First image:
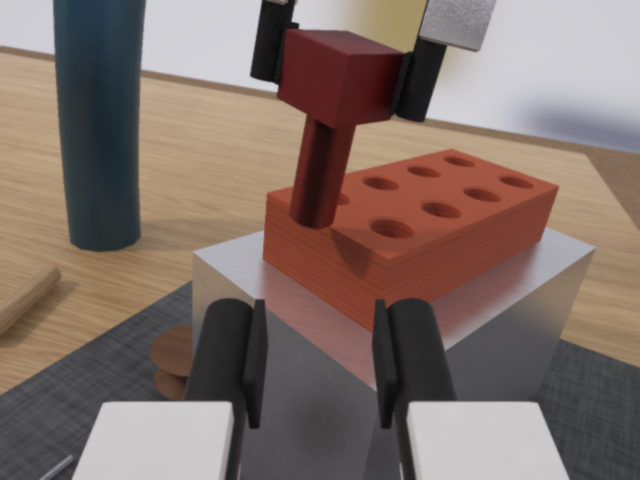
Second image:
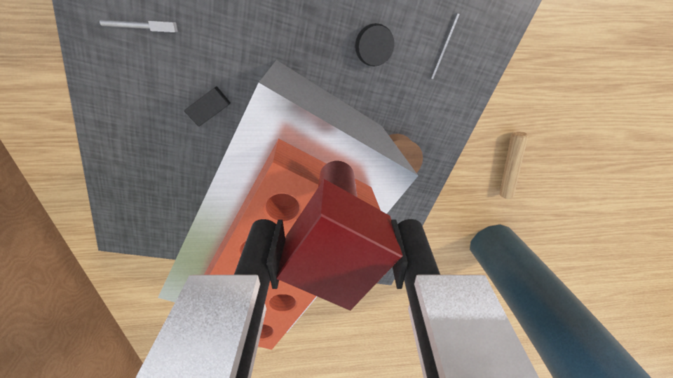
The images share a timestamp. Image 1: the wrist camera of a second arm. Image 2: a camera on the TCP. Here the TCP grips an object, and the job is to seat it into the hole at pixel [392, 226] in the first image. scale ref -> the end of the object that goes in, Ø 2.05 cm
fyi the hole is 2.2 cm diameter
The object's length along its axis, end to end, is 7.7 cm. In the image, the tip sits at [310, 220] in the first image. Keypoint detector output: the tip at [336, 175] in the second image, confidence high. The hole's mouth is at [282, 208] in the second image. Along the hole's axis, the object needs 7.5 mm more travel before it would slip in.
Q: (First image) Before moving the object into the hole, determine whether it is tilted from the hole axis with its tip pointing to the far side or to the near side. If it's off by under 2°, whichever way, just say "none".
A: far side

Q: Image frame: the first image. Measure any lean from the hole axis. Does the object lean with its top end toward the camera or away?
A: toward

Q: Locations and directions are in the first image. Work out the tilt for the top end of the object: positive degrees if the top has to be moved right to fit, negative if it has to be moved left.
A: -5°

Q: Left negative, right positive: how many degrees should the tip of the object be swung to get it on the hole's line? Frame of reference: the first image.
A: 5°

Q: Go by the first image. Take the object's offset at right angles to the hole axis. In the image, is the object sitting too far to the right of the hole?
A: No

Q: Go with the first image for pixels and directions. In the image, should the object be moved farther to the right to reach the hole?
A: Yes

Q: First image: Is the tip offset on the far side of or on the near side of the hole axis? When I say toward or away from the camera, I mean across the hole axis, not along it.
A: near side

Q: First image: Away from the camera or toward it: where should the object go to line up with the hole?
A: Away from it
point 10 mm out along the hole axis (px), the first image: [396, 208]
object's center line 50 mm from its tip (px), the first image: [333, 112]
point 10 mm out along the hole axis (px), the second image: [281, 218]
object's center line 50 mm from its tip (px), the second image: [337, 223]
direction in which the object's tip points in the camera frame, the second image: [0.00, -0.46, 0.89]
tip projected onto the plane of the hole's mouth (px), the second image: [335, 169]
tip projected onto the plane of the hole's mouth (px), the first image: [308, 235]

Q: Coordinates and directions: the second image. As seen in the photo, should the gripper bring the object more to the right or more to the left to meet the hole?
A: It should bring it more to the left.
